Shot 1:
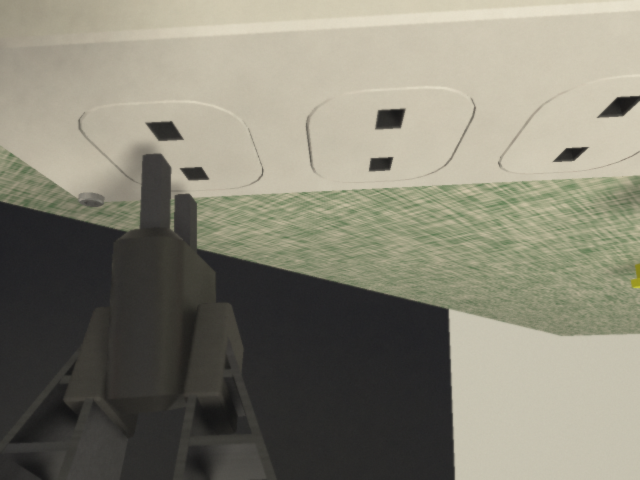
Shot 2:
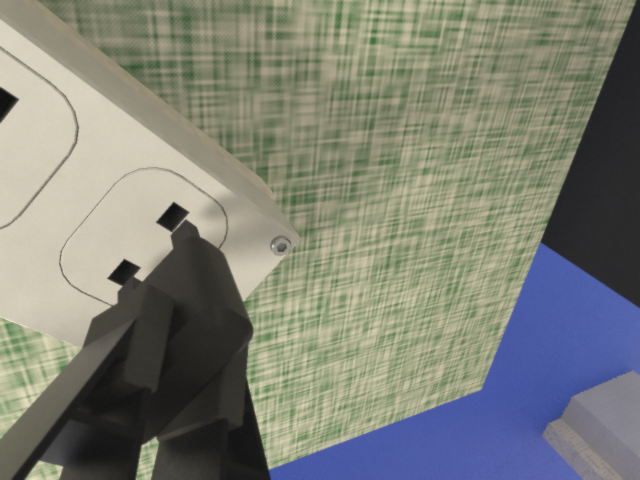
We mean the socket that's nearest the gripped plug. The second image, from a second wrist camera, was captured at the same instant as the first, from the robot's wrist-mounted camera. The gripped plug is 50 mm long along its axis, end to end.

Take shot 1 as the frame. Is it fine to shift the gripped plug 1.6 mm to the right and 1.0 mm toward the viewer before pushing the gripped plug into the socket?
Yes. It's already straight, so go ahead.
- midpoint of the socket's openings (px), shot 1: (181, 154)
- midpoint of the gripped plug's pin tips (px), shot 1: (173, 180)
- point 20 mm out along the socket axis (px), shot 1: (177, 235)
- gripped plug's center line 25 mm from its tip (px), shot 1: (171, 285)
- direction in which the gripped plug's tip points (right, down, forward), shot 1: [-0.07, -0.96, 0.28]
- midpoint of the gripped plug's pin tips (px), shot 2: (157, 258)
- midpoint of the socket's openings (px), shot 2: (148, 245)
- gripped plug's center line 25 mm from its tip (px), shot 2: (164, 310)
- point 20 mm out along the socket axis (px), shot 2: (155, 283)
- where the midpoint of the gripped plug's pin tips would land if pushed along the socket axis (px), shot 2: (154, 247)
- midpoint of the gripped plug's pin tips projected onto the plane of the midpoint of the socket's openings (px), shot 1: (174, 156)
